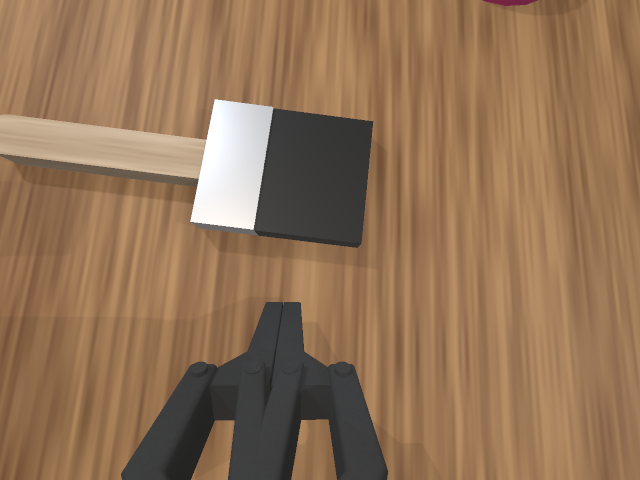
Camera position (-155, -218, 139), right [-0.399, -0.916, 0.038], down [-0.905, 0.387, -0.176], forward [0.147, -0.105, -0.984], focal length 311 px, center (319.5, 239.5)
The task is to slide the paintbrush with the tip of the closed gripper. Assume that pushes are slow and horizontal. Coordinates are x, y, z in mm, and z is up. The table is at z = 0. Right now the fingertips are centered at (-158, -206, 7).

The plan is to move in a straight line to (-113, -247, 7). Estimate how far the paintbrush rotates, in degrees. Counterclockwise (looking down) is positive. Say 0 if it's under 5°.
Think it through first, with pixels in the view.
The push goes from (283, 315) to (331, 183).
In the view, it goes mostly up.
The center of mass is at (224, 166).
The push's line passes right of the center of mass.
Pushing up, right of the center of mass, turns it counterclockwise.
Answer: 19
